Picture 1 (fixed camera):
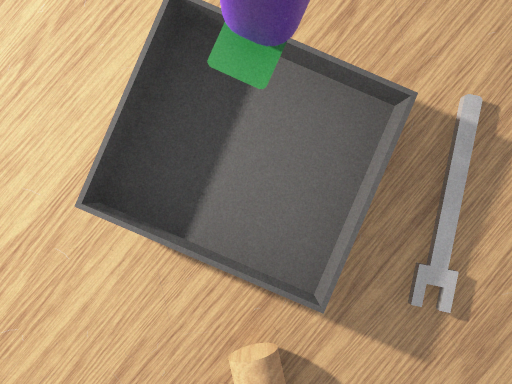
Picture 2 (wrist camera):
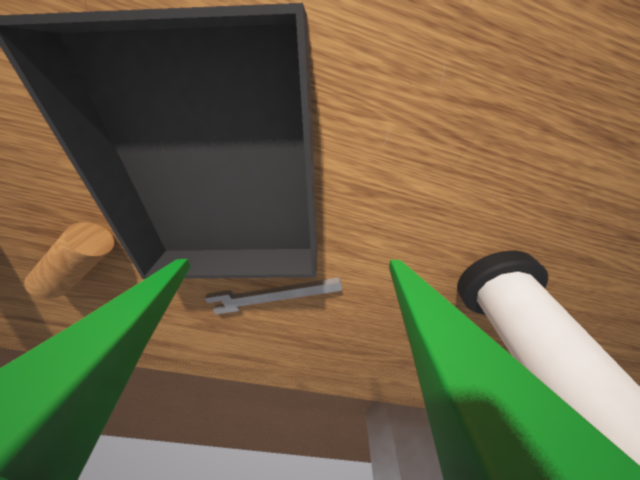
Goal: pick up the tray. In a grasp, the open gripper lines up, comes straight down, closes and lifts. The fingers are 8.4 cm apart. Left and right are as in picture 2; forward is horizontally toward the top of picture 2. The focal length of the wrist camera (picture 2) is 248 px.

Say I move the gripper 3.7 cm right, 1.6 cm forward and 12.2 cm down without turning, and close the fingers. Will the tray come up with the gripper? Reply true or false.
true
